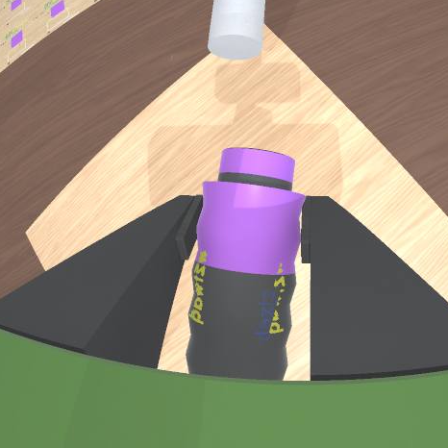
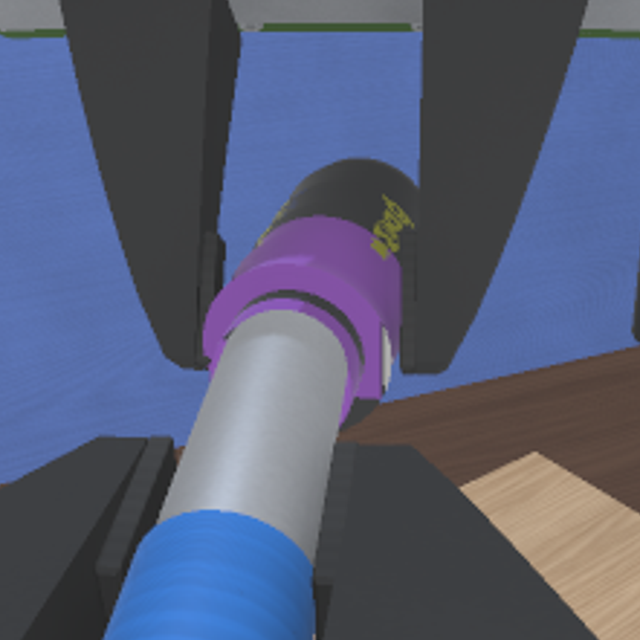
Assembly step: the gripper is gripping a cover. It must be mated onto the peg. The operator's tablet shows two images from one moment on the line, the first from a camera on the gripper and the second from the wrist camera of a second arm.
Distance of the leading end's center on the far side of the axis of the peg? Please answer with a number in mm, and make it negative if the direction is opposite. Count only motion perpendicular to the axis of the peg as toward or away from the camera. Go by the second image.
18
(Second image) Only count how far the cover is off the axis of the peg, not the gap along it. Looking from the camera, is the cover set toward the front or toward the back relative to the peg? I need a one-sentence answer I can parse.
It is set toward the back.
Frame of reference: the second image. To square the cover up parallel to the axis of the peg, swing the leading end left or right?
Right
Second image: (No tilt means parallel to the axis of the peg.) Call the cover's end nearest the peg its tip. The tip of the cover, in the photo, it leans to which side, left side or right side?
left
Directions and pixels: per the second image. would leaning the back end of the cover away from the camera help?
yes
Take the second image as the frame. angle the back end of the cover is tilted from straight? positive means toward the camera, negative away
+3°
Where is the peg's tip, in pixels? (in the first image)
(234, 48)
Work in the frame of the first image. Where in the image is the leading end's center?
(258, 156)
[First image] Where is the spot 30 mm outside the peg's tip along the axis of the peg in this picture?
(227, 155)
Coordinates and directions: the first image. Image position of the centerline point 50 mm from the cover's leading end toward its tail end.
(239, 323)
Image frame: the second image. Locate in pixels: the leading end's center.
(279, 385)
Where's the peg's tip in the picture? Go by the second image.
(284, 367)
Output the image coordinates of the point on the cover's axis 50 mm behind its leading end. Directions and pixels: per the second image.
(345, 256)
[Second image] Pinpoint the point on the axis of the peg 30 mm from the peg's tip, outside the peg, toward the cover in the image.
(312, 269)
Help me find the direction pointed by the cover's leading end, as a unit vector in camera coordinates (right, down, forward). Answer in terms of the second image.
[-0.09, 0.43, -0.90]
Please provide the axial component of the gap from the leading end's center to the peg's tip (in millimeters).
27 mm
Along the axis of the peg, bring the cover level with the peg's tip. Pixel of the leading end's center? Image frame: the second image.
(251, 486)
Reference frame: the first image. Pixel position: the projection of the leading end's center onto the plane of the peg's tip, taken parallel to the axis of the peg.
(261, 72)
